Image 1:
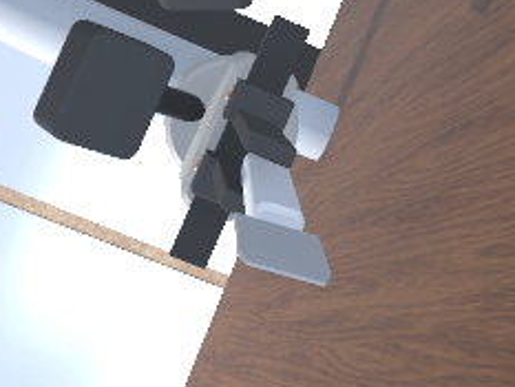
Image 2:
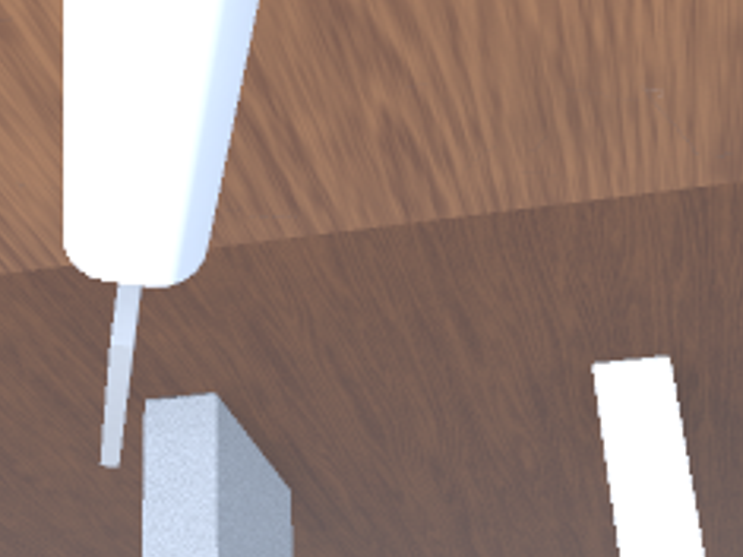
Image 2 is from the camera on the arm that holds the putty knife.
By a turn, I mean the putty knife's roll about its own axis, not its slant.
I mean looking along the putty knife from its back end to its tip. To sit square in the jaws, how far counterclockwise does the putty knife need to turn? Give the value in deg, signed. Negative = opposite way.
6
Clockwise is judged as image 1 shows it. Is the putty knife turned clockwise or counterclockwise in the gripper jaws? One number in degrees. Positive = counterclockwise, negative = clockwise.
6
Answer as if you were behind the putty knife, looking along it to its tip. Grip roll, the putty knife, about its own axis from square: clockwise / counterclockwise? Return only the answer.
Clockwise
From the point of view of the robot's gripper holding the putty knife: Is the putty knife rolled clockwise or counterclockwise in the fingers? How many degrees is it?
Clockwise, 6°
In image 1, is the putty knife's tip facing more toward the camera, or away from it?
Toward
